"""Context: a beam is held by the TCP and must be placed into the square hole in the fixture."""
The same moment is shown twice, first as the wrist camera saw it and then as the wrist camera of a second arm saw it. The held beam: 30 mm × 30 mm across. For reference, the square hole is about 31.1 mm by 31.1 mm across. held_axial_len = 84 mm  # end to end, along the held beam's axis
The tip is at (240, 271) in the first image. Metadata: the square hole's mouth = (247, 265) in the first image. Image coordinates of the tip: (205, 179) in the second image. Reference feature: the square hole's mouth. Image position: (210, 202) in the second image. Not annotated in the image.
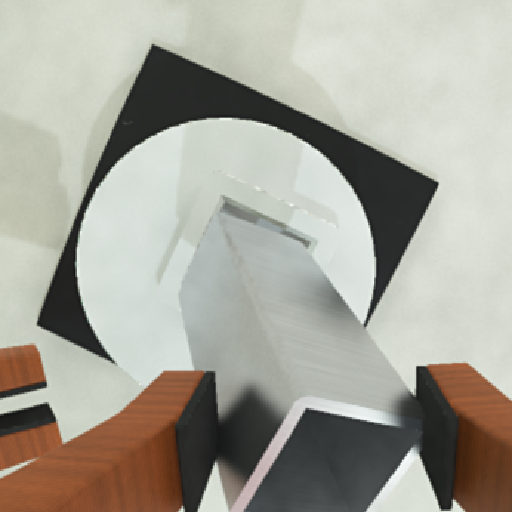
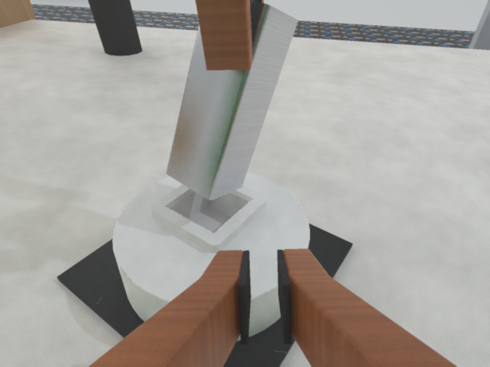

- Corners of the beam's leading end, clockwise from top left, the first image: (215, 209), (306, 243), (264, 326), (175, 299)
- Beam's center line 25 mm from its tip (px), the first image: (259, 313)
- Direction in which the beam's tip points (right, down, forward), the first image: [-0.26, -0.41, 0.87]
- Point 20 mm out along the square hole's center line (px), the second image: (208, 172)
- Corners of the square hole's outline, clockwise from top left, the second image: (169, 206), (207, 179), (249, 199), (213, 230)
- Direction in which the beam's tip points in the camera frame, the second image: [-0.30, 0.86, 0.41]
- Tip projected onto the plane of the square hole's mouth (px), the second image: (206, 203)
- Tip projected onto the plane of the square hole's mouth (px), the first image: (243, 260)
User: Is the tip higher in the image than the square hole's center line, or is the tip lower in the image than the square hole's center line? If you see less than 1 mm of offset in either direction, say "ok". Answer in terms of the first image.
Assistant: Higher
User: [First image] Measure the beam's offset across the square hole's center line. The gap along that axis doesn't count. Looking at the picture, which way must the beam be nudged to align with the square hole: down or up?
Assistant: Down
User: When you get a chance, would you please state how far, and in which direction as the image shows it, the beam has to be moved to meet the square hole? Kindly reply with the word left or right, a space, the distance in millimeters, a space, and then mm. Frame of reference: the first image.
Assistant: right 1 mm
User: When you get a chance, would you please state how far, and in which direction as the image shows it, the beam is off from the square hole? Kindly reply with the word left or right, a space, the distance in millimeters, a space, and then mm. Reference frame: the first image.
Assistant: left 1 mm
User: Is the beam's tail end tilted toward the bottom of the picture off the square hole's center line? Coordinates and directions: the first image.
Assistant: Yes
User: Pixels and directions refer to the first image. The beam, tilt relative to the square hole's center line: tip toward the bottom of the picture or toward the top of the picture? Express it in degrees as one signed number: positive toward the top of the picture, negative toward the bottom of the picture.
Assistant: +13
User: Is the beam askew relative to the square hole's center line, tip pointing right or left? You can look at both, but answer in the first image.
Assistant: Left
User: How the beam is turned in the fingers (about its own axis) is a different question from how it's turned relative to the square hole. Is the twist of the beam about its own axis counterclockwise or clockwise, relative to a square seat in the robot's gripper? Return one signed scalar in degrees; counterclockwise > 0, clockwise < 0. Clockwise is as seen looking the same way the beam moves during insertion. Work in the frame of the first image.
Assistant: -30
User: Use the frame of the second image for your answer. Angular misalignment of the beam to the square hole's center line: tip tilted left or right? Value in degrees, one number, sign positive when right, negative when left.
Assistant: -17
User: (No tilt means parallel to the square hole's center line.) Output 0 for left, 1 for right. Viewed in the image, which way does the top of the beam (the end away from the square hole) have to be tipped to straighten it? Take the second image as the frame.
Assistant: 0
